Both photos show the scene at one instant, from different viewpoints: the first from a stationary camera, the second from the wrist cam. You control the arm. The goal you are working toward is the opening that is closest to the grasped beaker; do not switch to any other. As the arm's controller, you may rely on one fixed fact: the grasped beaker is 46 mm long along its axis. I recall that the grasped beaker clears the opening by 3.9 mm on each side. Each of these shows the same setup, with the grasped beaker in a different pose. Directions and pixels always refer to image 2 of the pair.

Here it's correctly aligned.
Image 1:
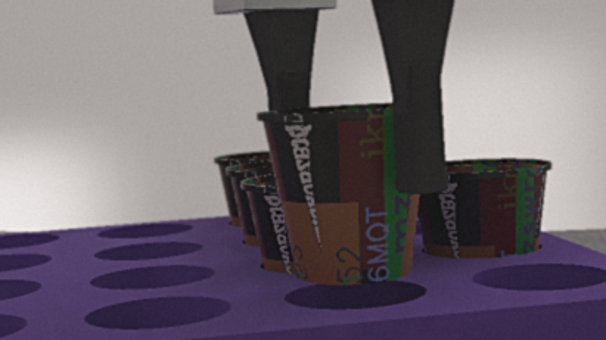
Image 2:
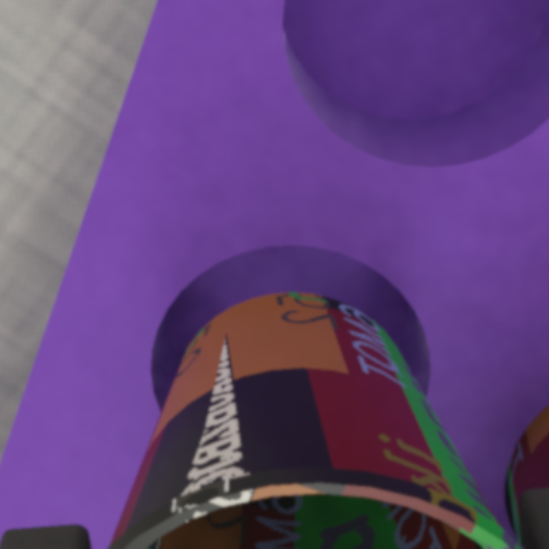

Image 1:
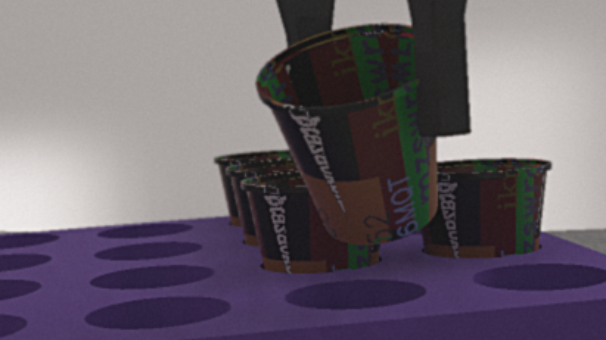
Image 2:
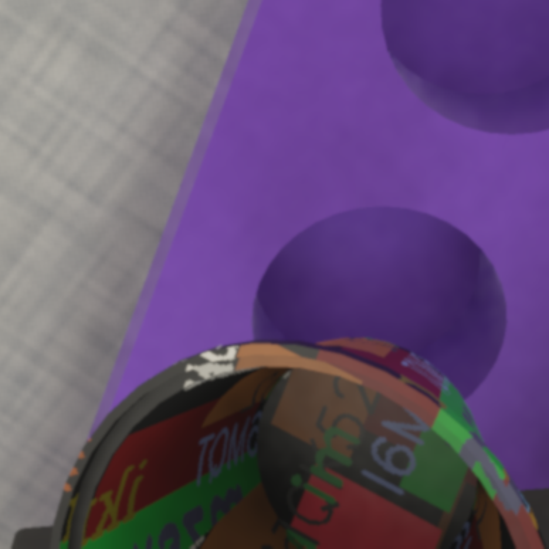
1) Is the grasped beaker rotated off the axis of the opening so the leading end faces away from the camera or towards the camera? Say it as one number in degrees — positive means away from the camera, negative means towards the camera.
+23
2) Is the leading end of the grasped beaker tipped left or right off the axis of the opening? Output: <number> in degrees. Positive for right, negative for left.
+11
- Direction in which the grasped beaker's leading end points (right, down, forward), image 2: [0.31, 0.09, 0.95]
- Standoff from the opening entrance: 22 mm

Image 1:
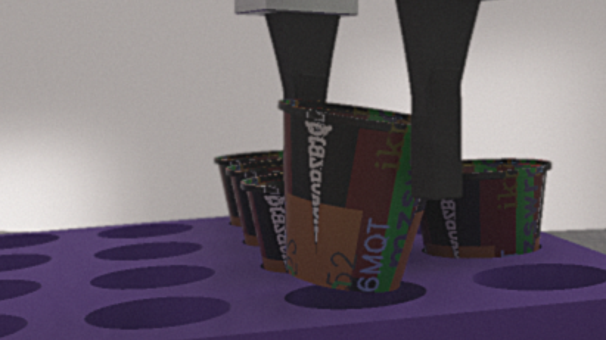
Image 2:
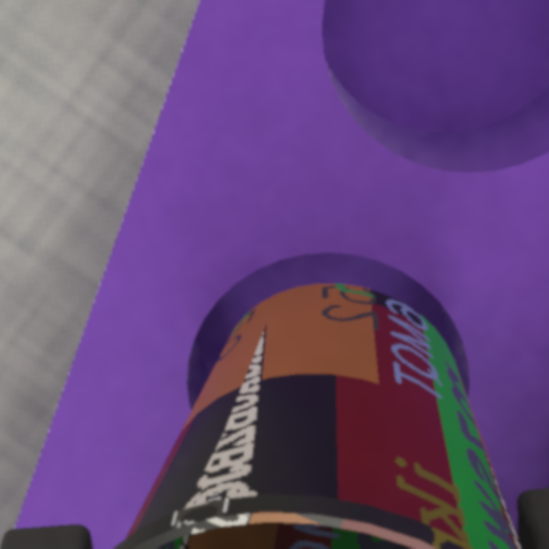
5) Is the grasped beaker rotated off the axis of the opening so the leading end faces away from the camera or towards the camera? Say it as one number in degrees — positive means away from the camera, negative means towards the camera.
-8
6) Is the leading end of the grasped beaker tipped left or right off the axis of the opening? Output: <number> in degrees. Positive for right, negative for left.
+9
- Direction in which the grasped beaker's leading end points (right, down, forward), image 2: [0.17, -0.34, 0.92]
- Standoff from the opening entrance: 5 mm

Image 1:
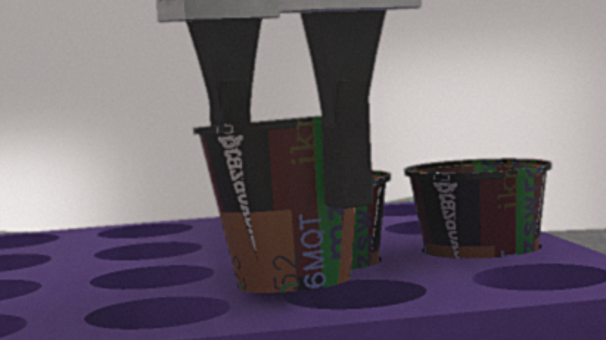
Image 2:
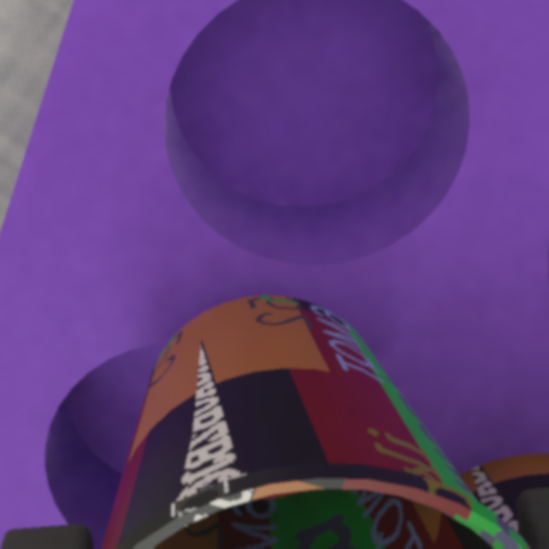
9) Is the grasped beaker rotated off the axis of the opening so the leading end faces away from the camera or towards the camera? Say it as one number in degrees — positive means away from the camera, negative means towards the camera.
+1
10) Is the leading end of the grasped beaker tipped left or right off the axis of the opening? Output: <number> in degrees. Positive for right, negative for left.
-3
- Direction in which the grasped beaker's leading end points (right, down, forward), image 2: [-0.05, -0.25, 0.97]
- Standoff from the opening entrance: 3 mm

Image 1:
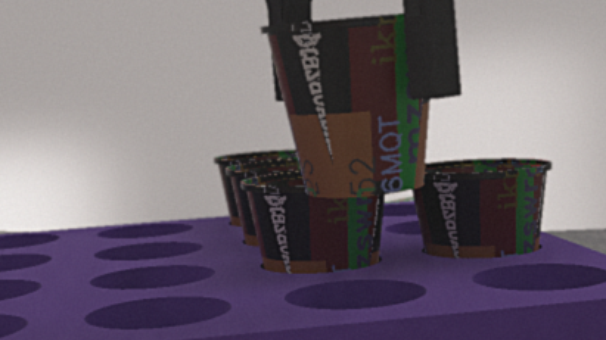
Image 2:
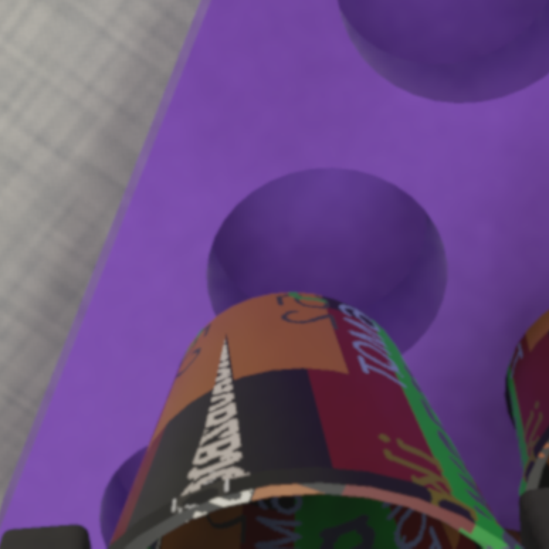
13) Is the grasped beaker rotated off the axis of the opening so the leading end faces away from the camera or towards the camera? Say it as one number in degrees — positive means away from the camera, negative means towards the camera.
+2
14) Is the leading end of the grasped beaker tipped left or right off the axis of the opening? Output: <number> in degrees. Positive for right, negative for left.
0
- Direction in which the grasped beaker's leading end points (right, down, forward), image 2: [0.04, -0.27, 0.96]
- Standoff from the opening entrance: 30 mm

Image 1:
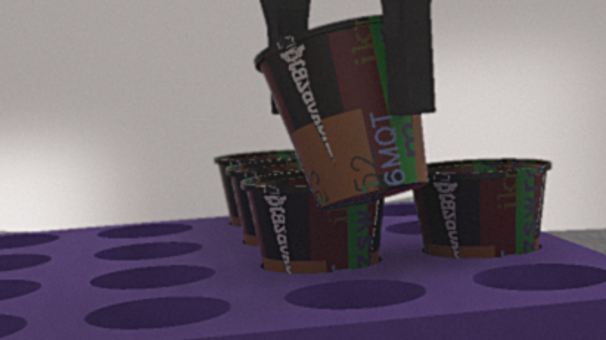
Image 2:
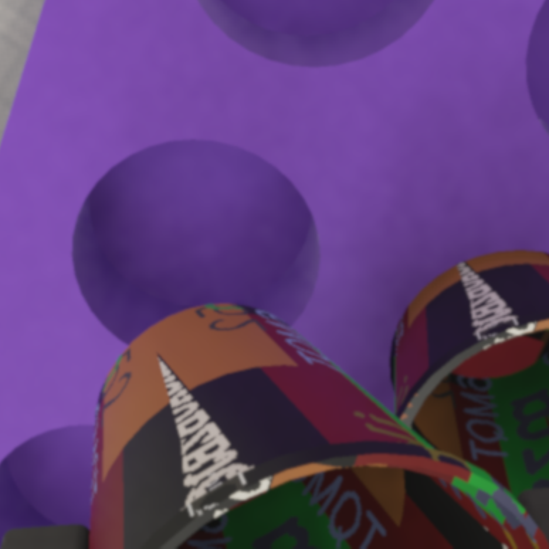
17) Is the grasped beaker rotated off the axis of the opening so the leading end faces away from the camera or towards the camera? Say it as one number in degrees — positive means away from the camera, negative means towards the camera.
+4
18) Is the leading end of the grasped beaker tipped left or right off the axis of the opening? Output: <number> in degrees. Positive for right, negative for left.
-16
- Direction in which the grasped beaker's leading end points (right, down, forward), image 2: [-0.24, -0.20, 0.95]
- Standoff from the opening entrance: 26 mm
